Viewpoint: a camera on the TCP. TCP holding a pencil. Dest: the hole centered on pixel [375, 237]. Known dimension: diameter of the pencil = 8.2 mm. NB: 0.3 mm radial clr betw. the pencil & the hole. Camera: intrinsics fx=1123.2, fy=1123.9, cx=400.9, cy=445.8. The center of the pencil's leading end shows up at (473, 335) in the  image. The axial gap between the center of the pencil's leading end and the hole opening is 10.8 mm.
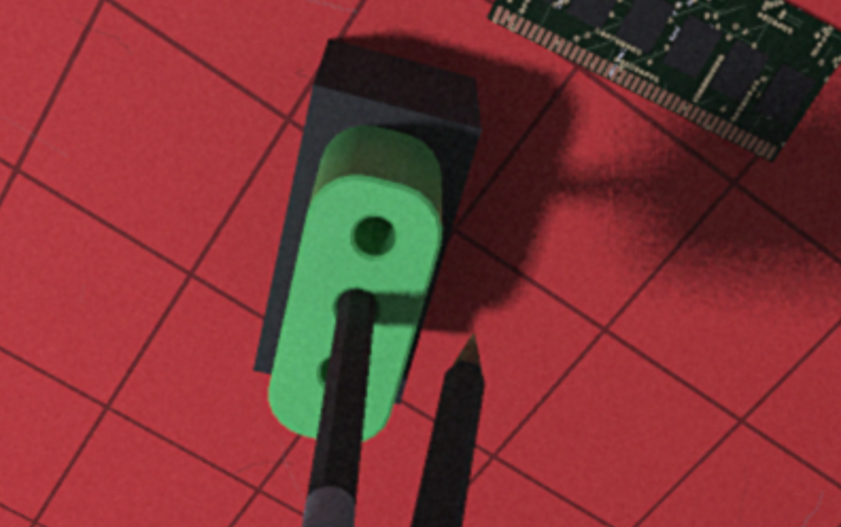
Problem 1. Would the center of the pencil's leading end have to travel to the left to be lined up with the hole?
Yes

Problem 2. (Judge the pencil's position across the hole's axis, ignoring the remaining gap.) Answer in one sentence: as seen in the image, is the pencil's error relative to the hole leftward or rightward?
Its error is rightward.

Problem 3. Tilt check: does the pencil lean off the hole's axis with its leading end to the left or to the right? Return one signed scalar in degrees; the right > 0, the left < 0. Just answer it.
7

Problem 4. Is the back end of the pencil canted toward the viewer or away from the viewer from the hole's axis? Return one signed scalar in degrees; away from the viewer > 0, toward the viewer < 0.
0

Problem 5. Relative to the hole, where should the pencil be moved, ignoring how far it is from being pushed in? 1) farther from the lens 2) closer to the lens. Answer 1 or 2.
2

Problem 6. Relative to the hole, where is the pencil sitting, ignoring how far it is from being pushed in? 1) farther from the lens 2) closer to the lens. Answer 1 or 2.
1

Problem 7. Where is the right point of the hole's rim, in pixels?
(396, 238)

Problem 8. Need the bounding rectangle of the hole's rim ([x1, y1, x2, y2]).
[353, 217, 396, 257]

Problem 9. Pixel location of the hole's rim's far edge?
(375, 257)

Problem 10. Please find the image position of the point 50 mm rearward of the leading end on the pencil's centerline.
(447, 469)

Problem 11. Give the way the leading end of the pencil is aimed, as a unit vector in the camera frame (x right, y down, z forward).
[0.14, -0.54, 0.83]

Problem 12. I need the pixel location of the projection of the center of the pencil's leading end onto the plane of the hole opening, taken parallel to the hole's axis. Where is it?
(472, 312)
